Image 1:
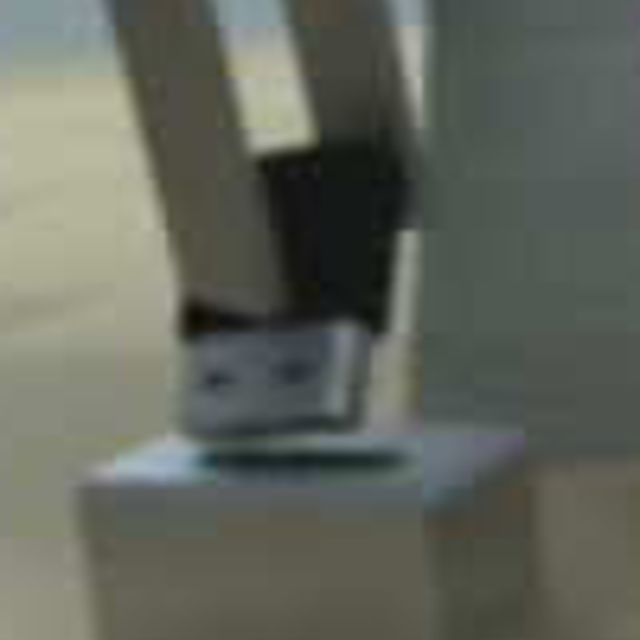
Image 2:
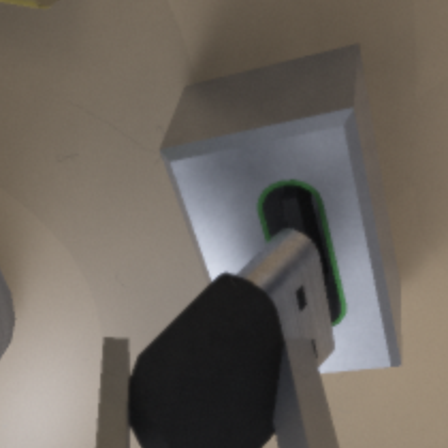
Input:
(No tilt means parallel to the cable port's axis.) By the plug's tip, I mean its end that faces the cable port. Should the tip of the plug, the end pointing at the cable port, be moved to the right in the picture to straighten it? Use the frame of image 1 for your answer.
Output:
Yes

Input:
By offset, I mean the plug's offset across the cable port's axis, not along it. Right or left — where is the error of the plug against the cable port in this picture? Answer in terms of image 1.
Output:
Left

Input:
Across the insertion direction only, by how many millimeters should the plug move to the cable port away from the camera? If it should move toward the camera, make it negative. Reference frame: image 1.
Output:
-1.9 mm

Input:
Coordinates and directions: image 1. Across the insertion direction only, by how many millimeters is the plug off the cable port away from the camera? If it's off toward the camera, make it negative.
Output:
+1.9 mm

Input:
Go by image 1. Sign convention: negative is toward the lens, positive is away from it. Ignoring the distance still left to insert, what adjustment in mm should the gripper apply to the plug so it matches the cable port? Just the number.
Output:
-1.9

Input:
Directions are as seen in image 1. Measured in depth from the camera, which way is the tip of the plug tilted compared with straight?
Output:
Toward the camera
